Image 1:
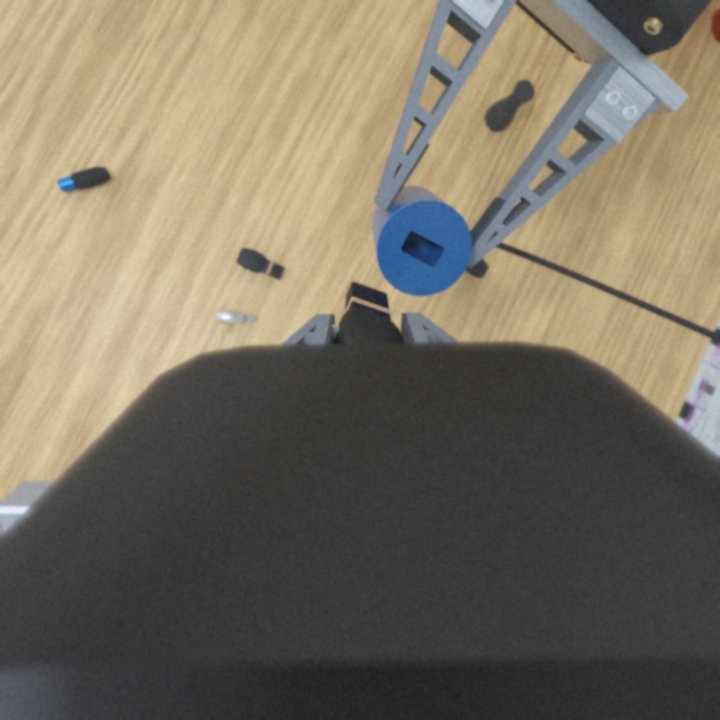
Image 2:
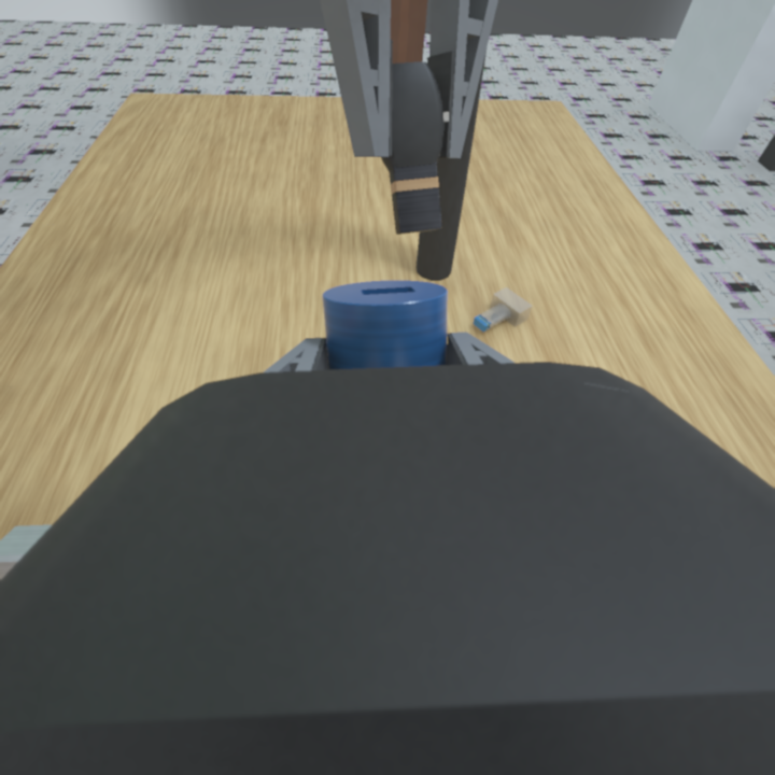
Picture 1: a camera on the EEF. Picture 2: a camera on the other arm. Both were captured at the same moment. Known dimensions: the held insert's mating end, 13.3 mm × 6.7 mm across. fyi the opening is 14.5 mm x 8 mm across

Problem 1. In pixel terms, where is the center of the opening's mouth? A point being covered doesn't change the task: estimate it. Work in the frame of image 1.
(422, 249)

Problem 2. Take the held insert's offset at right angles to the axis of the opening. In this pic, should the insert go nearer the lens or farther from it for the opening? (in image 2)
Nearer

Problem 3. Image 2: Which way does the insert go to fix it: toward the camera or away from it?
Toward the camera, 22 mm.

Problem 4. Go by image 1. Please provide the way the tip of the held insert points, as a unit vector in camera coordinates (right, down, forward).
[-0.01, -0.58, 0.81]

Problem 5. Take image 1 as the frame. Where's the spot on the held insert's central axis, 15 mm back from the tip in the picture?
(367, 316)

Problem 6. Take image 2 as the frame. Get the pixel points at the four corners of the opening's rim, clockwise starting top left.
(360, 289), (411, 286), (416, 291), (362, 295)

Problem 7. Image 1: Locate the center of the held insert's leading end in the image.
(366, 294)

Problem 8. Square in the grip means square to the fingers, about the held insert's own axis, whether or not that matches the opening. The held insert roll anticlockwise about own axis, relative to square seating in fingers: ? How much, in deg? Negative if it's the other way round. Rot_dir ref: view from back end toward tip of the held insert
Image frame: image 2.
-22.6

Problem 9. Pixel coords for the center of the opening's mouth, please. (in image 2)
(387, 290)

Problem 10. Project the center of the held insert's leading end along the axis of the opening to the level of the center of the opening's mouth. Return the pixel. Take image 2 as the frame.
(419, 276)

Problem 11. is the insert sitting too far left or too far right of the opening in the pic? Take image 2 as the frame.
too far right

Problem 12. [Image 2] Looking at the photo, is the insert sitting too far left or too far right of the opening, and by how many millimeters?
Too far right, 9 mm

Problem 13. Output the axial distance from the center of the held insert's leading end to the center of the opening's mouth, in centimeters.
1.4 cm

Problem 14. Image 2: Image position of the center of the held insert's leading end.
(418, 231)

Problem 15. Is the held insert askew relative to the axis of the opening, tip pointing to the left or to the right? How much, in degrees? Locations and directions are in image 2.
Right, 5.4 degrees

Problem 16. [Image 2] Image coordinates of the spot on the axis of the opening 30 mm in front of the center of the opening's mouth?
(383, 171)

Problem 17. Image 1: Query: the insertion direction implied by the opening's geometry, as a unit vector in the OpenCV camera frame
[-0.01, -0.46, 0.89]

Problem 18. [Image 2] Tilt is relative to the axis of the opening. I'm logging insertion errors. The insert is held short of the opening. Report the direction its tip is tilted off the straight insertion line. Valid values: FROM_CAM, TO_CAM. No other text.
TO_CAM

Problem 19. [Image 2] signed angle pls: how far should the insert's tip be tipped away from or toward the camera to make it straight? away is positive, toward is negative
+6.7°

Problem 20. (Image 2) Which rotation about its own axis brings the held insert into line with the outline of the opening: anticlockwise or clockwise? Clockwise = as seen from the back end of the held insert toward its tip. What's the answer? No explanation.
Clockwise

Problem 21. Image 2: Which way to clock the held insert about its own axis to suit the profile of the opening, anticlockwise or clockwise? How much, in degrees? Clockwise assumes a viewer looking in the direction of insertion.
Clockwise, 5.1 degrees

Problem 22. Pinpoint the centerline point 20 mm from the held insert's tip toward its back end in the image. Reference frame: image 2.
(411, 161)

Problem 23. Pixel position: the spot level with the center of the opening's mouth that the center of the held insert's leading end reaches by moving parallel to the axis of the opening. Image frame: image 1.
(365, 283)

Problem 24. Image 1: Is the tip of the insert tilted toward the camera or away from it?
toward
